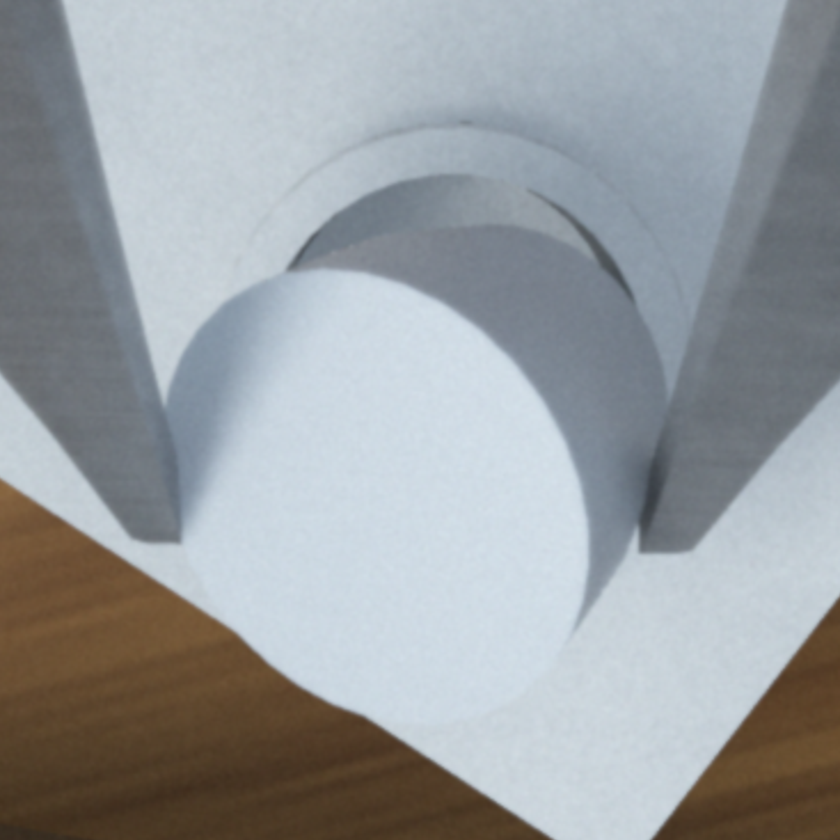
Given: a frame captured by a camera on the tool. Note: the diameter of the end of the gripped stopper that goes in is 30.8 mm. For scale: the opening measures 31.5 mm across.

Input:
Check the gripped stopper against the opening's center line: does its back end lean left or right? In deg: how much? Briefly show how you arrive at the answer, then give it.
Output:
Leading end at (511, 391)
20 mm back along its center line: (387, 492)
If it were straight, that would be at (525, 428)
The difference has a component of 136.6 px left
At about 14.84 px/mm, that's 136.6 / 14.84 = 9.2 mm
Its back end leans asin(9.2 / 20) = 27° that way, so its leading end points right
So: Left, 27°
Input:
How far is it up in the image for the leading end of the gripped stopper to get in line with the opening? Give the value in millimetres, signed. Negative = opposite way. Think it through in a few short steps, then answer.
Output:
Leading end at (511, 391), opening at (452, 379)
Gap along the axis ≈ 7.7 mm
Pushed straight in, it lands at (506, 380)
Its miss has a component of 0.2 px down in the image
Scale that way ≈ 12.67 px/mm
Offset = 0.2 / 12.67 = 0.0 mm
So: 0.0
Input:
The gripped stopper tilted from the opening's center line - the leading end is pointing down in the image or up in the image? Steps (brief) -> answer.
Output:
Leading end at (511, 391)
20 mm back along its center line: (387, 492)
If it were straight, that would be at (525, 428)
The difference has a component of 70.3 px down in the image
At about 14.88 px/mm, that's 70.3 / 14.88 = 4.7 mm
Its back end leans asin(4.7 / 20) = 14° that way, so its leading end points up in the image
So: Up
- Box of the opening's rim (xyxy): [257, 174, 647, 572]
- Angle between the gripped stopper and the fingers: 55°
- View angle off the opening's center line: 7°
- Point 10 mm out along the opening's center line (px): (454, 395)
